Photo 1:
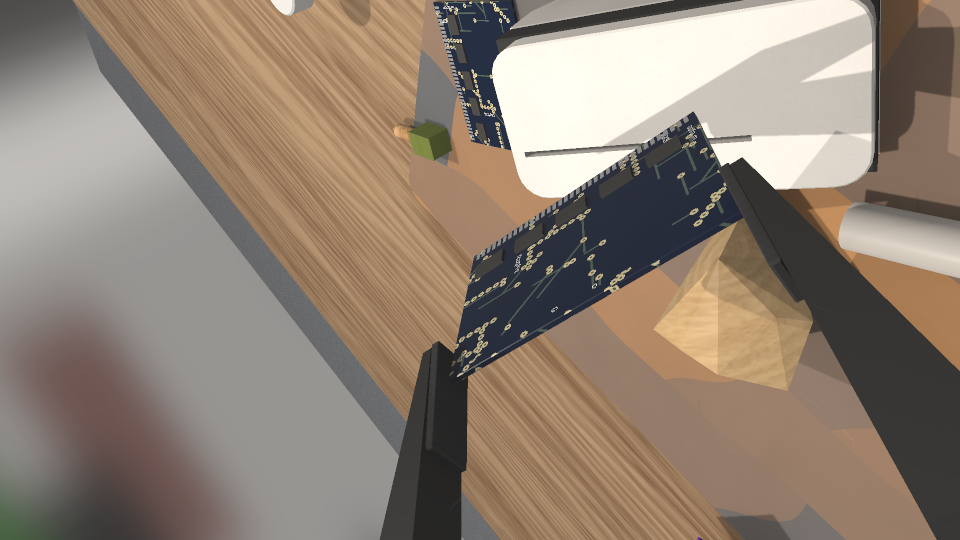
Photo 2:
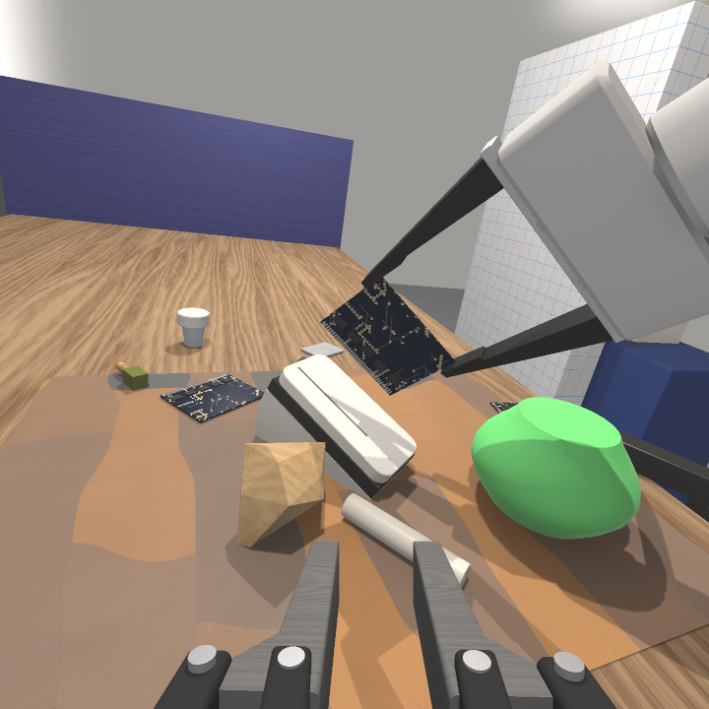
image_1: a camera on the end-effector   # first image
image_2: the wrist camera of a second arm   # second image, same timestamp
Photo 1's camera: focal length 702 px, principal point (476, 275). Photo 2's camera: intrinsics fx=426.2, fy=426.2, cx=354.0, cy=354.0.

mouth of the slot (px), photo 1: (628, 147)
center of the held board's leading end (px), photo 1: (577, 191)
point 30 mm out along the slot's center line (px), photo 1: (599, 191)
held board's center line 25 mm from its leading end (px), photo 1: (579, 233)
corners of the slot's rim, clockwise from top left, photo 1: (527, 151), (747, 135), (747, 141), (528, 157)
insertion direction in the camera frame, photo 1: [0.44, -0.56, 0.71]
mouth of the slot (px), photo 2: (331, 400)
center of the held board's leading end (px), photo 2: (356, 359)
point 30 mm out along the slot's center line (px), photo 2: (349, 372)
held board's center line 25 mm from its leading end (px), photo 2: (381, 343)
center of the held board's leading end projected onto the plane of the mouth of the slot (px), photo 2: (332, 395)
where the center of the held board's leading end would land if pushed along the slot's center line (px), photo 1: (617, 134)
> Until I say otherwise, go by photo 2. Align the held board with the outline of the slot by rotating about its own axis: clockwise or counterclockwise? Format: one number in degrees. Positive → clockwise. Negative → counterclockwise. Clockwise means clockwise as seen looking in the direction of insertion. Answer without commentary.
+24
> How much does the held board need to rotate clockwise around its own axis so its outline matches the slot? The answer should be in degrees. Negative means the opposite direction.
+24
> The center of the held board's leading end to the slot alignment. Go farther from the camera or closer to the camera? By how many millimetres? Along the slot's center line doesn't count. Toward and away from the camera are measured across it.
5.5 mm closer
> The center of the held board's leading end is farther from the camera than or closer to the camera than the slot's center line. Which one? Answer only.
farther
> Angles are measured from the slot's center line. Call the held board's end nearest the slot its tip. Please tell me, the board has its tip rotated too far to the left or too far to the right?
Too far to the left.
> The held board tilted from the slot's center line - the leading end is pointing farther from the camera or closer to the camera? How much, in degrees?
7° farther
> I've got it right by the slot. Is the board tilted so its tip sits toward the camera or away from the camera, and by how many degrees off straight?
Tip away from the camera, 7°
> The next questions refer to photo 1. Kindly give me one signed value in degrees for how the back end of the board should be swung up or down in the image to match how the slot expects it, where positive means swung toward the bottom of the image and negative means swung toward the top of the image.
+6°
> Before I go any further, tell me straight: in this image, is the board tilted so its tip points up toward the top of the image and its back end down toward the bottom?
No
